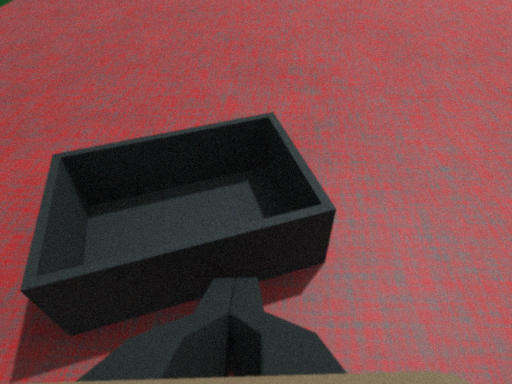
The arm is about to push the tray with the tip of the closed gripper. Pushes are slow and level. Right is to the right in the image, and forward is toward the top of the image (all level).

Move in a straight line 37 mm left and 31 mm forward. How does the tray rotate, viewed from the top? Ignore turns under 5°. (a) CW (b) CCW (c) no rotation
a

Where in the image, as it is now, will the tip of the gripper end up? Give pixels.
[155, 236]

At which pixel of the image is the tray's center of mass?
[188, 214]

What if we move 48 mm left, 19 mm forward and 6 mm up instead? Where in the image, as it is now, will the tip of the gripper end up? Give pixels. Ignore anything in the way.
[118, 252]

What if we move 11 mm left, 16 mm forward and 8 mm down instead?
[213, 274]

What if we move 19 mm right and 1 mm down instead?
[287, 302]
